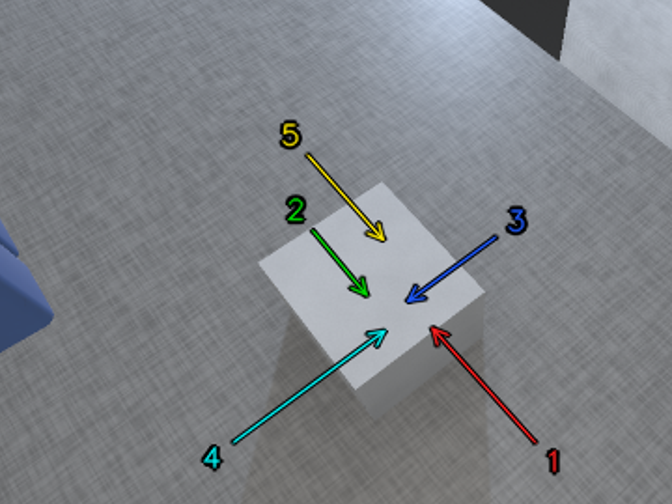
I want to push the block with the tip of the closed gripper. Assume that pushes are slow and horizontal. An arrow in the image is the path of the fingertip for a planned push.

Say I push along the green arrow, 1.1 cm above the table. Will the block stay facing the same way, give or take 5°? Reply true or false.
true
